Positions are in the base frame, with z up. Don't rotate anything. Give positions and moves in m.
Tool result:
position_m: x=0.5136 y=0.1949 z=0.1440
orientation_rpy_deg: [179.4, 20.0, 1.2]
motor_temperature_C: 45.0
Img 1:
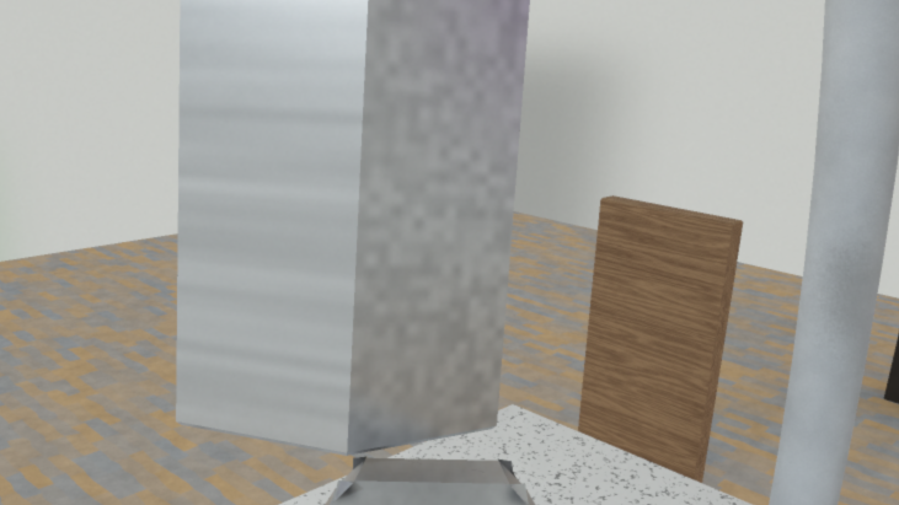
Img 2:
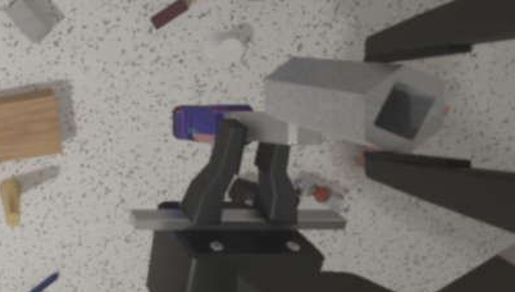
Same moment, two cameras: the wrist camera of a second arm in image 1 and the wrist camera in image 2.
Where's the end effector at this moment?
x=0.5136 y=0.1949 z=0.1440
